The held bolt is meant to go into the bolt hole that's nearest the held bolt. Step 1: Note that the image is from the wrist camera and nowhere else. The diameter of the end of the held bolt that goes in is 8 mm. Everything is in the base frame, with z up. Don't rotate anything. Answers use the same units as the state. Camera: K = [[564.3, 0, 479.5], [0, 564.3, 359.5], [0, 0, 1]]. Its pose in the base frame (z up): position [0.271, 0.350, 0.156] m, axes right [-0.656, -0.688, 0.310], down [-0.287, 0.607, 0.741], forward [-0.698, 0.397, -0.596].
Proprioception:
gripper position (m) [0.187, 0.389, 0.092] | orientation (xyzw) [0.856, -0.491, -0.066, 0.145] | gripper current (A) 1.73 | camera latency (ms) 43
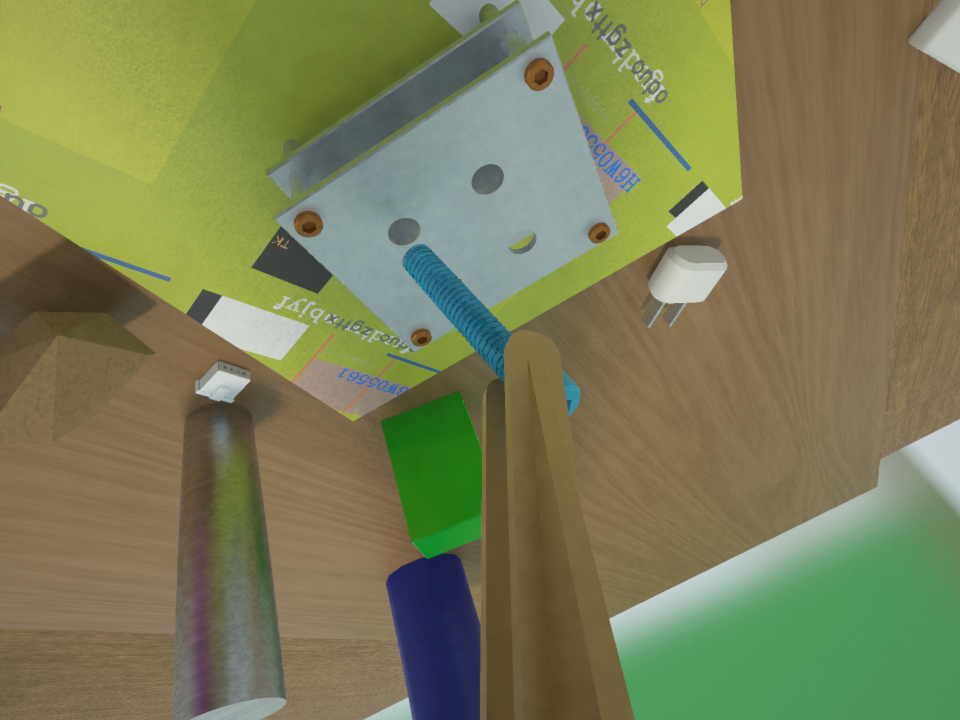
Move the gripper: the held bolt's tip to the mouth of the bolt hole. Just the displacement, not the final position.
[-0.001, 0.001, -0.012]
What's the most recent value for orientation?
[0.856, -0.491, -0.066, 0.145]
